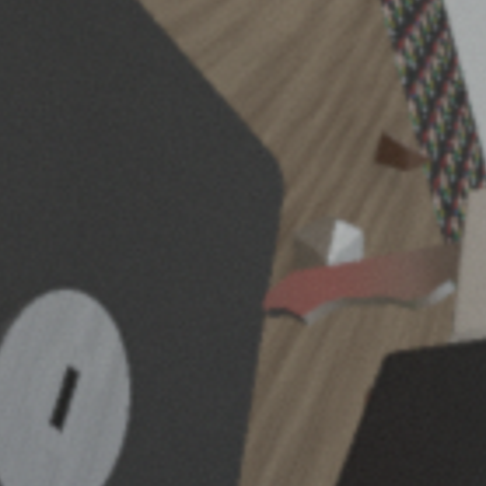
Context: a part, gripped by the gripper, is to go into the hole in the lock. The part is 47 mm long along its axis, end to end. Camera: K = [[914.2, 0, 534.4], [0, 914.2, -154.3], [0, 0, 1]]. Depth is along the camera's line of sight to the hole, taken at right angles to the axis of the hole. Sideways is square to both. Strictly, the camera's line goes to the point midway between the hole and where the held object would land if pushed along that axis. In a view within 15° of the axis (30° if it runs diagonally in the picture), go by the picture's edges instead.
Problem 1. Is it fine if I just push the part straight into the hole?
Not yet. Swing the part's tail end 5° toward the top of the picture and 3° toward the viewer, pivoting on its tip. Turn it 2° anticlockwise, as seen from its tail end. Shift the part 4 mm toward the bottom of the picture and 2 mm toward the viewer. Then push it straight in.
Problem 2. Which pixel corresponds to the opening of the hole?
(64, 397)
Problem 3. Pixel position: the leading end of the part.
(268, 305)
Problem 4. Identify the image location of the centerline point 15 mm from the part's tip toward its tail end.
(379, 285)
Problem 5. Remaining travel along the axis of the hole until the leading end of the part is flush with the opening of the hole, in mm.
29 mm
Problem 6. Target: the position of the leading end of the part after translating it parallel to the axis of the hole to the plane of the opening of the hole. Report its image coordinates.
(72, 363)
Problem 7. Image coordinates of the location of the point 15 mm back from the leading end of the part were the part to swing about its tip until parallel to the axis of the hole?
(375, 273)
